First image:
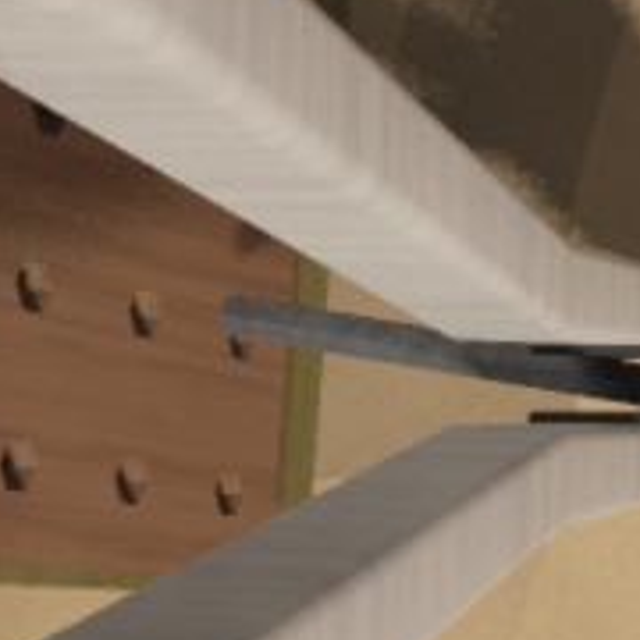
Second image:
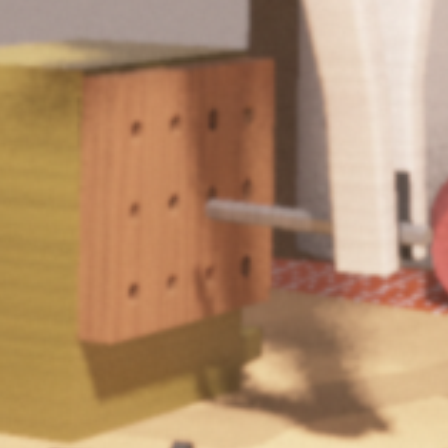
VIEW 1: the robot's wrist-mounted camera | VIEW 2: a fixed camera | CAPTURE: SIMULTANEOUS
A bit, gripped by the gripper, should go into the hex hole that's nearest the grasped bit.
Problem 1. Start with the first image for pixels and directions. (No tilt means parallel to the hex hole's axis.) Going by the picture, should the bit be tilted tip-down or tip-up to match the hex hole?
tip-down
